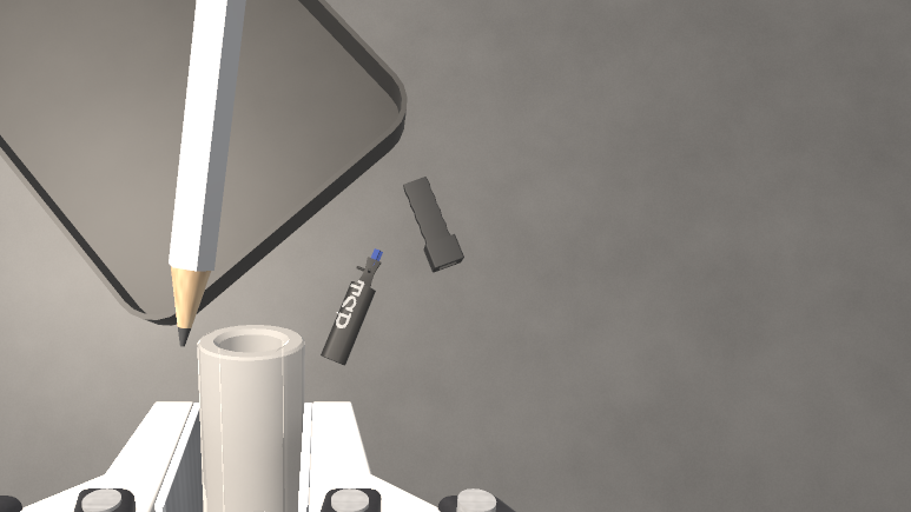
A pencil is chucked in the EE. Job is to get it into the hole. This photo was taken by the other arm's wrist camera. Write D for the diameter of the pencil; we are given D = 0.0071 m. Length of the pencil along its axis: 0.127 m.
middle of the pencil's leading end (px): (182, 346)
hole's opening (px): (251, 339)
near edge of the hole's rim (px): (253, 350)
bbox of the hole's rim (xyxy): [218, 330, 283, 350]
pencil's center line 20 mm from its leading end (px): (197, 215)
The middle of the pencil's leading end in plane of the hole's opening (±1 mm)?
yes
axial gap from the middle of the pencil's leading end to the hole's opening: 0.2 mm
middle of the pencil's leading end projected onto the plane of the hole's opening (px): (182, 347)
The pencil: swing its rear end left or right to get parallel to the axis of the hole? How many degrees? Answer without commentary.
8° left
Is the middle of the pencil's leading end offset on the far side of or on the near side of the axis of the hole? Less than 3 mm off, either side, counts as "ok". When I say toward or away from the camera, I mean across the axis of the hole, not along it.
ok
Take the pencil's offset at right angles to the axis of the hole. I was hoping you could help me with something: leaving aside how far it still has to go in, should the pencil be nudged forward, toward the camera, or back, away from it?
back
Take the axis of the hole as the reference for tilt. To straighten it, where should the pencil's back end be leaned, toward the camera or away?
It should be leaned toward the camera.
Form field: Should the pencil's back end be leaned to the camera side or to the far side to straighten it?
The back end should be leaned 3° to the camera side.
